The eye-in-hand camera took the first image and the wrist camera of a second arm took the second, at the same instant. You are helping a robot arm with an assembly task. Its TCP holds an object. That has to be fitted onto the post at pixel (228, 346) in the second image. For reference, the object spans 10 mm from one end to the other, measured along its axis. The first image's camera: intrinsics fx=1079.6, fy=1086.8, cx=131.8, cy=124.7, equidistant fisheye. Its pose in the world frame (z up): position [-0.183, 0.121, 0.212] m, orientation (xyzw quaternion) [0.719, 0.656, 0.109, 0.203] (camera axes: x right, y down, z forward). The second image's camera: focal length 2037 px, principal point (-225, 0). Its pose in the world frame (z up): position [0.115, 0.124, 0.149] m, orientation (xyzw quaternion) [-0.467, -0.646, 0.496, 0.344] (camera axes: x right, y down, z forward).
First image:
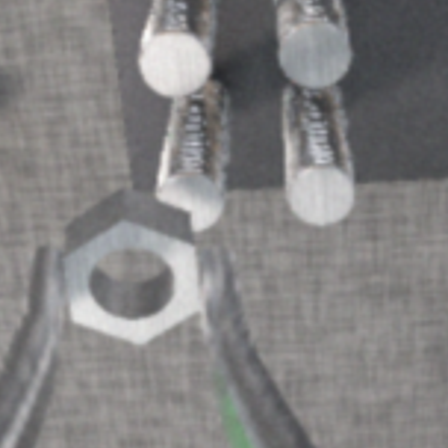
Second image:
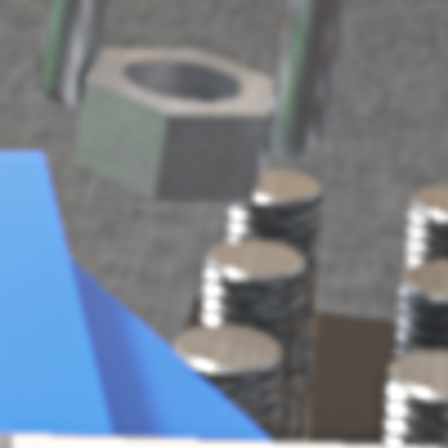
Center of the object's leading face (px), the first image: (132, 247)
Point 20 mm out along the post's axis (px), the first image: (181, 268)
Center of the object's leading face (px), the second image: (169, 167)
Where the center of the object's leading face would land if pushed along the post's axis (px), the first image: (144, 189)
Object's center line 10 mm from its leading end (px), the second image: (182, 81)
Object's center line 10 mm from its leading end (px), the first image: (132, 283)
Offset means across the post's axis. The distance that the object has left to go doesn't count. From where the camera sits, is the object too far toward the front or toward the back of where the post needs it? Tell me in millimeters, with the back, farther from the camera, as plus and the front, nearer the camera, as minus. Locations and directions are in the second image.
+4 mm
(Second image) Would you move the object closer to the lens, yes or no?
Yes
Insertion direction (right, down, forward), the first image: [0.11, -0.44, 0.89]
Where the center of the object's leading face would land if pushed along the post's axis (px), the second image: (163, 325)
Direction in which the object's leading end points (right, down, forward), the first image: [0.00, -0.43, 0.90]
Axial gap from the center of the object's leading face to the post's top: 19 mm
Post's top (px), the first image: (189, 204)
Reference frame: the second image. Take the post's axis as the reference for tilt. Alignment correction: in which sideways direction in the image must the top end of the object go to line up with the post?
Left
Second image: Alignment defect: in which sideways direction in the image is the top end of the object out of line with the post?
Right
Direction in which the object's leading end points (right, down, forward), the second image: [-0.08, 0.95, 0.31]
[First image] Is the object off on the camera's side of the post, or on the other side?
the camera's side
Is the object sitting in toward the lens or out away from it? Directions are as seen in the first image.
in
